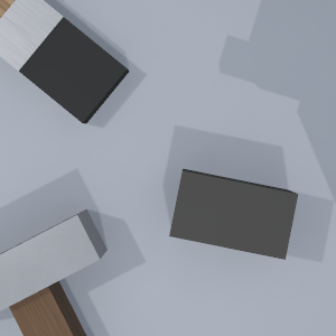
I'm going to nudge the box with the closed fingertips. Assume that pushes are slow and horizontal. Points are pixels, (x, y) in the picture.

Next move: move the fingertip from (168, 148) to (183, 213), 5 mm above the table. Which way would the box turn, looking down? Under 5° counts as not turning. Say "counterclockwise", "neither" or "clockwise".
counterclockwise
